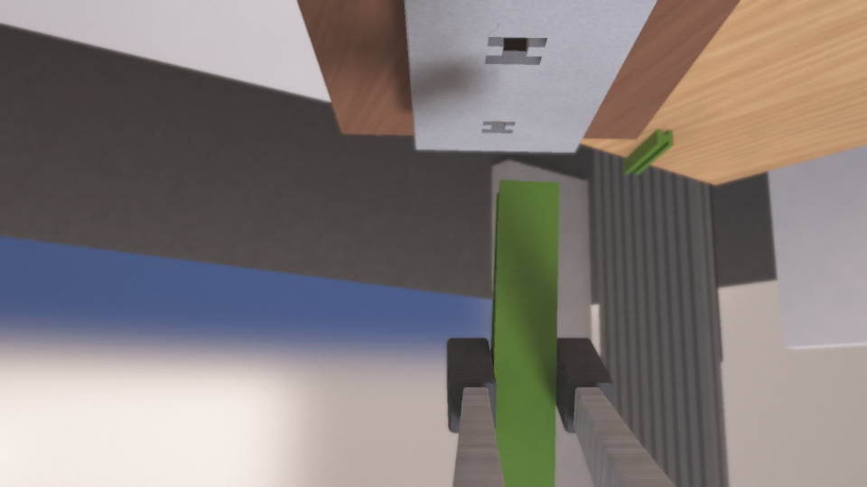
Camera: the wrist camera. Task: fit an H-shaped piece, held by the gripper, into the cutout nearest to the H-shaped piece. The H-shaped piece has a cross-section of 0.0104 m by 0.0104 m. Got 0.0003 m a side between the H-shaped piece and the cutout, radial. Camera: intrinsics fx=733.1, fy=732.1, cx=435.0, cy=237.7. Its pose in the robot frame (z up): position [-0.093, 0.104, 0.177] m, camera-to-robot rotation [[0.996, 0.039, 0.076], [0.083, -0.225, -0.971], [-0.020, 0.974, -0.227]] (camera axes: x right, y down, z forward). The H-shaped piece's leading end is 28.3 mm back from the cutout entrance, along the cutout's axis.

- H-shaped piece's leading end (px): (526, 190)
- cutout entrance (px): (515, 51)
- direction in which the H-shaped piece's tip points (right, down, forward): [0.06, -0.97, 0.25]
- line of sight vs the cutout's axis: 63 degrees
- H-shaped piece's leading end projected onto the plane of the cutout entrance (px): (525, 50)
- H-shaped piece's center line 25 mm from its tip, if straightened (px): (527, 325)
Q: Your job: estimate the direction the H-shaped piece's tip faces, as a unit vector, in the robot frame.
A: [0.04, -0.02, -1.00]
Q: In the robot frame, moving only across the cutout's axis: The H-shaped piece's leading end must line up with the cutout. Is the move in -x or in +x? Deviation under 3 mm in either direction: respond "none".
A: none
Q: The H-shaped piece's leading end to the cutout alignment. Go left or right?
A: left
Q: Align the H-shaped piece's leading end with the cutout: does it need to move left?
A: yes
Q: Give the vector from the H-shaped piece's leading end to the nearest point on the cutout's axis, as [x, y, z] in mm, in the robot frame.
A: [-1.8, -0.8, 0.0]
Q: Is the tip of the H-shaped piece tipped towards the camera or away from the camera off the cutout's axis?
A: away
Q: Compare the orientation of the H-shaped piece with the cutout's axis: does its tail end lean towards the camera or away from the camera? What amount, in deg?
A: 2 degrees towards
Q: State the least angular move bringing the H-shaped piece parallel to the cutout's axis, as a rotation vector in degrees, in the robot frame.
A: [1, 2, 0]
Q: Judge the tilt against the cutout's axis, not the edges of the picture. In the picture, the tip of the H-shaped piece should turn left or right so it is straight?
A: left
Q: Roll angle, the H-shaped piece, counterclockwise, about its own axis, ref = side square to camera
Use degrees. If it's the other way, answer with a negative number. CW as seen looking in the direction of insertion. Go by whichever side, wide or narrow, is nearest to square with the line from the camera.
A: -6
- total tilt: 3 degrees
